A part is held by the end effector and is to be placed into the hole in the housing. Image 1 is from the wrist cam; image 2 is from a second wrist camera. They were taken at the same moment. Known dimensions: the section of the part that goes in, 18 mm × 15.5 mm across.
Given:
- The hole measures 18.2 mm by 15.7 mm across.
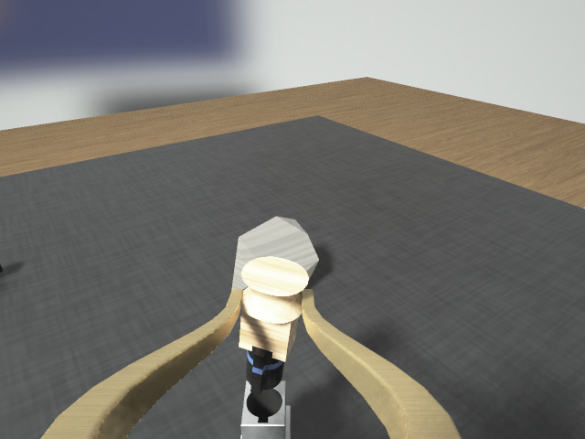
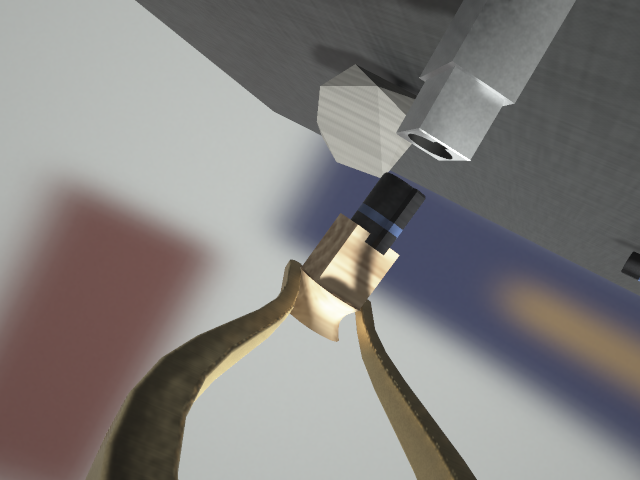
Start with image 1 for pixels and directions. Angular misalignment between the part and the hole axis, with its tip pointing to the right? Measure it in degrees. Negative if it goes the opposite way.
-6
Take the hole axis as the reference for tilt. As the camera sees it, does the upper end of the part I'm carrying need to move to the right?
No
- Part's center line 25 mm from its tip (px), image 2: (358, 249)
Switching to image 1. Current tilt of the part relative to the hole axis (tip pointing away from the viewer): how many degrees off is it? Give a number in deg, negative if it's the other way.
1
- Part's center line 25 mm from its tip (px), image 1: (268, 331)
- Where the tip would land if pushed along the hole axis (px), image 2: (427, 146)
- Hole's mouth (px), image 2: (430, 146)
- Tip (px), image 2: (404, 185)
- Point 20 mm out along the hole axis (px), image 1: (262, 369)
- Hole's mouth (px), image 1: (264, 401)
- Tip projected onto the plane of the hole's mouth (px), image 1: (264, 398)
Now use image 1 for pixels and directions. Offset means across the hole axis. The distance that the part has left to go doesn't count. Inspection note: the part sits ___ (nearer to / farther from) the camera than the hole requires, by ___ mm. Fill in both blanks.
Farther from, 1.7 mm
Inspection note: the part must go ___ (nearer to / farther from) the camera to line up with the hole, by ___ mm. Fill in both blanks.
Nearer to, 1.7 mm
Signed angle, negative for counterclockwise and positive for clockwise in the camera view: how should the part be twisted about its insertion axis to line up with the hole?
-17°
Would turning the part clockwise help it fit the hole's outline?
No.
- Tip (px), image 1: (263, 375)
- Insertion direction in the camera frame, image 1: [0.00, 0.88, 0.48]
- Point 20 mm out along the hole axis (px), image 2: (397, 202)
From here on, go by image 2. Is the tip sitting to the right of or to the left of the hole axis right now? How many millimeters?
0.7 mm left
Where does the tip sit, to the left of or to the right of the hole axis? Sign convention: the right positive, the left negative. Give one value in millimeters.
-0.7
